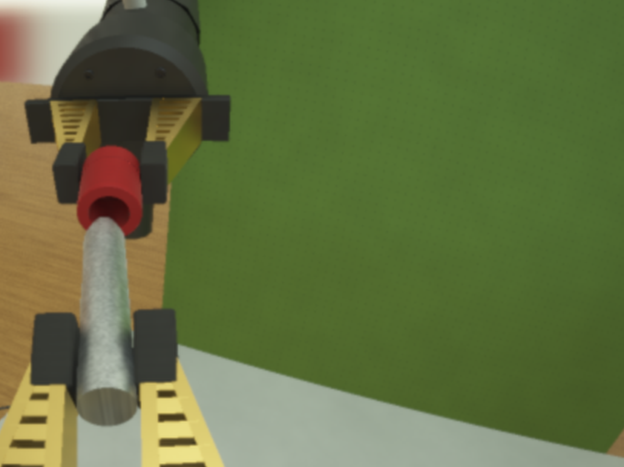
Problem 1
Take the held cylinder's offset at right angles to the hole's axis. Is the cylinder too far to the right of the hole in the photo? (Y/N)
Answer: N
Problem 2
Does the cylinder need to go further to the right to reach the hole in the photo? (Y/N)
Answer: Y
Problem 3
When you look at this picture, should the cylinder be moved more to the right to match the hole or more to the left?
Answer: right
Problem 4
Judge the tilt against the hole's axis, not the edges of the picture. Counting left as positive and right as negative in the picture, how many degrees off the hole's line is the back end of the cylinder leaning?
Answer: -2°
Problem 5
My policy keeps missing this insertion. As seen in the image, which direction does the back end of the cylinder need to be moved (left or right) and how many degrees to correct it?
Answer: Left, 2 degrees
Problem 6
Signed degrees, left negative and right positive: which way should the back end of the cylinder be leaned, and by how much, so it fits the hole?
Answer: -2°
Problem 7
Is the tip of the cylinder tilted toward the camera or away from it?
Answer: away
